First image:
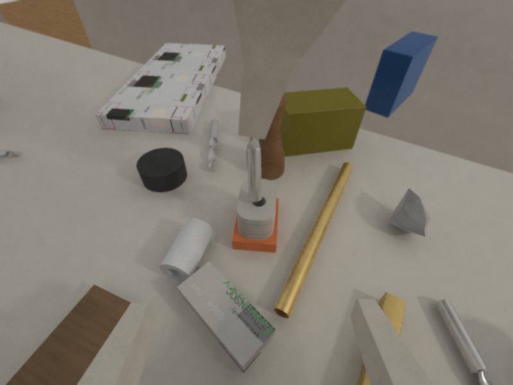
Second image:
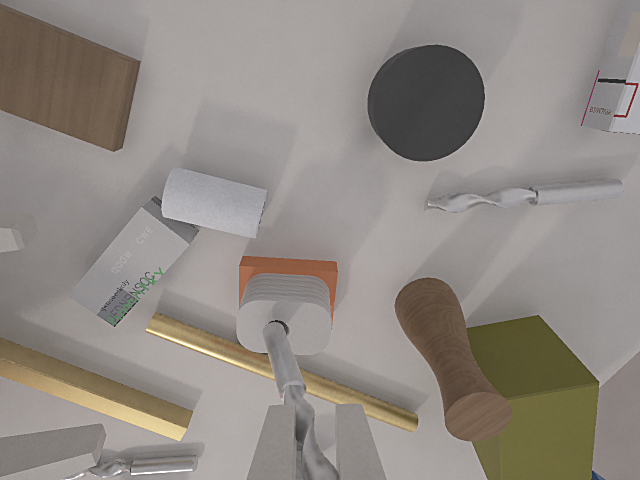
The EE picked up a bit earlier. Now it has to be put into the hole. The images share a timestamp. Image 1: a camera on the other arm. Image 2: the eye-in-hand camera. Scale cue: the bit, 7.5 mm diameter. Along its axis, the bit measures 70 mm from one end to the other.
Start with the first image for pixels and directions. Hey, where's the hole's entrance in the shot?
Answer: (258, 201)
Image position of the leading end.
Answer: (255, 199)
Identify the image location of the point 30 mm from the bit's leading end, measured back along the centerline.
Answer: (253, 149)
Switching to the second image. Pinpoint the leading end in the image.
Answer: (272, 330)
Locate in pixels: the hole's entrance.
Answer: (276, 330)
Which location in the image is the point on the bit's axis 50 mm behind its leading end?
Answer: (312, 450)
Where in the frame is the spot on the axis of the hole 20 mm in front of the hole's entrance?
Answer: (271, 370)
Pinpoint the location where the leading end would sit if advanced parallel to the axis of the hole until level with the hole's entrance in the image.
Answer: (273, 326)
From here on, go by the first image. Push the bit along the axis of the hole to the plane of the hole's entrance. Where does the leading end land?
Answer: (255, 202)
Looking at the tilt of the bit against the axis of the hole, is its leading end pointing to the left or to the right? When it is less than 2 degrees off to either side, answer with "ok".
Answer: Right
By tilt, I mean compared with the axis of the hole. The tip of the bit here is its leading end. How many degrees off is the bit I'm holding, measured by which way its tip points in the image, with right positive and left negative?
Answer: 3°
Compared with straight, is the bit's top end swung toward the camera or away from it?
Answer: The top end is swung away from the camera.
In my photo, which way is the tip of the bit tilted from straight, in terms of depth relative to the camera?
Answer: Toward the camera
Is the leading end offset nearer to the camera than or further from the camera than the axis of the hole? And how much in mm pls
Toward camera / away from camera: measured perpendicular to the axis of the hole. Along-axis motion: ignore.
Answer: Nearer, 1.1 mm
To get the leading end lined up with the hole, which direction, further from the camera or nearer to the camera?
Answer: Further
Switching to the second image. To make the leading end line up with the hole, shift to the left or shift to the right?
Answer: Right
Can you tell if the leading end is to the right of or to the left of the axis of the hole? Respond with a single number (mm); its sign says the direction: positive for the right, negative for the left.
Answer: -1.3
